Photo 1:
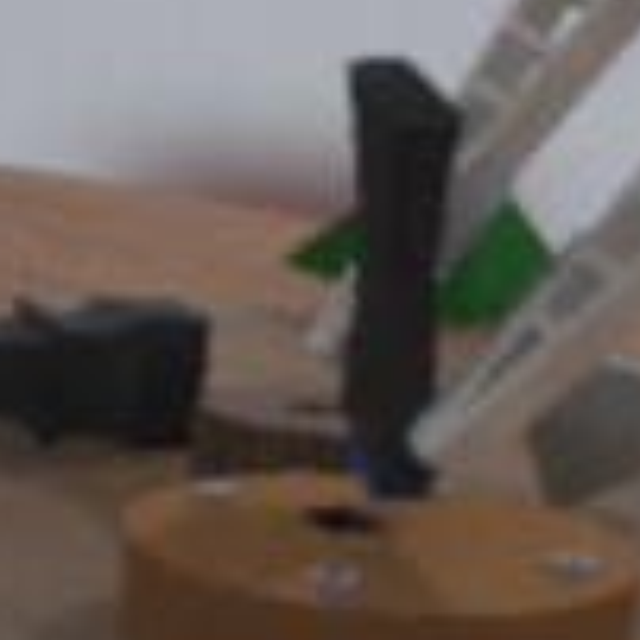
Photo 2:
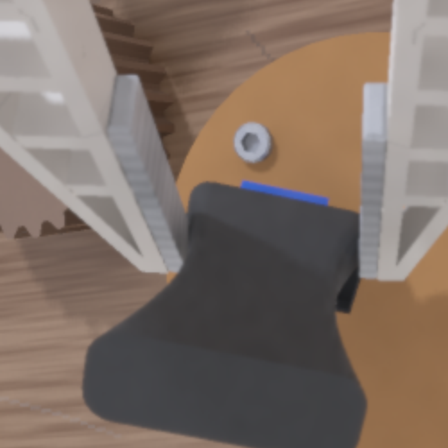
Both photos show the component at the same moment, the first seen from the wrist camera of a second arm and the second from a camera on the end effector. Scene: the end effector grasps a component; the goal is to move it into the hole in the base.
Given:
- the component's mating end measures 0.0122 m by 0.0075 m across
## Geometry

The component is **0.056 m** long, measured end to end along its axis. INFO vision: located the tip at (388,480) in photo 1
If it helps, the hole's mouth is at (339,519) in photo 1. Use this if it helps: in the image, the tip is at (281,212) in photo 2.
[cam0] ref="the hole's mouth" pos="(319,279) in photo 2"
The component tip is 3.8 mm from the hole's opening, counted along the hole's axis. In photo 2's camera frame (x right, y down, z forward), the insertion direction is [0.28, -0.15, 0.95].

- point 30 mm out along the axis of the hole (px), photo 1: (358,292)
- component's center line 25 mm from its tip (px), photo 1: (394,316)
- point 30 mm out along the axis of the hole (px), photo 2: (237,314)
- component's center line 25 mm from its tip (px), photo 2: (262,274)
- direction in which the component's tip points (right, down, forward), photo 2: [0.01, -0.37, 0.93]
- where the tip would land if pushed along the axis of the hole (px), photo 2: (290,211)
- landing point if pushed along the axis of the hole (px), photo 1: (385,507)

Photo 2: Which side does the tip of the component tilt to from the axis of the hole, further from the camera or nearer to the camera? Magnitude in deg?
10.8° further

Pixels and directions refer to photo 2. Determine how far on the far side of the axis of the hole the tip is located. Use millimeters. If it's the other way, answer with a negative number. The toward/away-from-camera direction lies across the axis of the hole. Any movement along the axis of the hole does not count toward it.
+1.1

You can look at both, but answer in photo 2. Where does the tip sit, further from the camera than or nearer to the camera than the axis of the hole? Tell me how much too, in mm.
1.1 mm further

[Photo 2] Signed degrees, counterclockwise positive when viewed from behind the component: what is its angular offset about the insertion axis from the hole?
-7.5

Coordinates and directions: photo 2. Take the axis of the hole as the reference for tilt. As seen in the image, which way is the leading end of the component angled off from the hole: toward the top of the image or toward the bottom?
top
